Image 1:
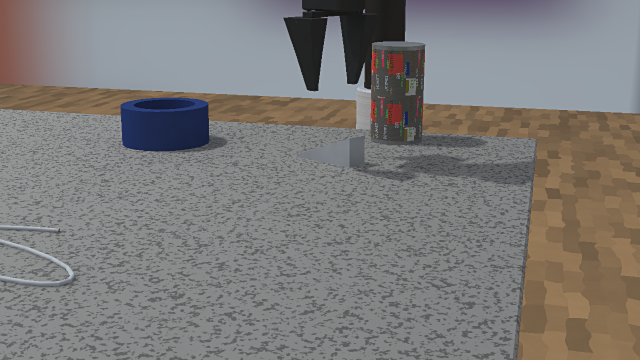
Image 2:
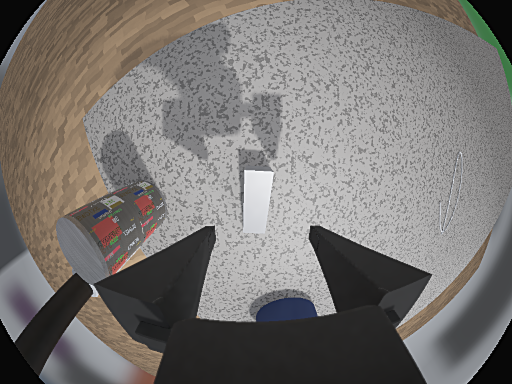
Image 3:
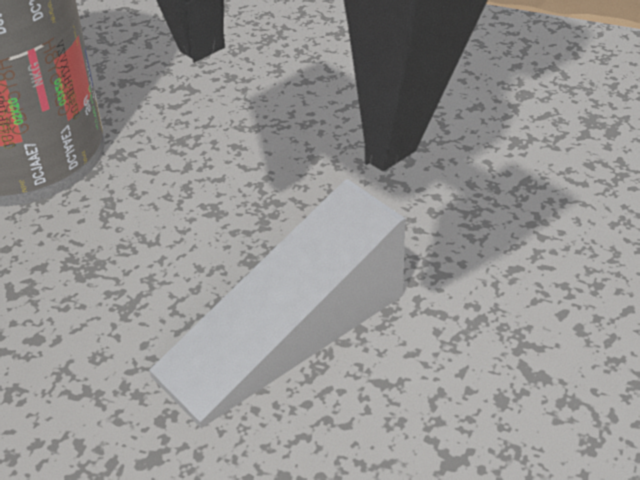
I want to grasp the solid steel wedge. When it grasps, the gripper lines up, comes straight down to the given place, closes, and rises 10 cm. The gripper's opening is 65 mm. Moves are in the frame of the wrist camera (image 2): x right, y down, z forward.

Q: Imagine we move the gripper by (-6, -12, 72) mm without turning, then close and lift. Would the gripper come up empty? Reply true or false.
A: false

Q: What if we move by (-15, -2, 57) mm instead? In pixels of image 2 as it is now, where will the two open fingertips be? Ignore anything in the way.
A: (213, 217) and (278, 218)

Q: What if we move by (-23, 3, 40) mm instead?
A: (201, 224) and (271, 225)

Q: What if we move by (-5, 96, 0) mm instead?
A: (218, 334) and (292, 333)

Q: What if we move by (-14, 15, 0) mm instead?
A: (197, 252) and (288, 253)
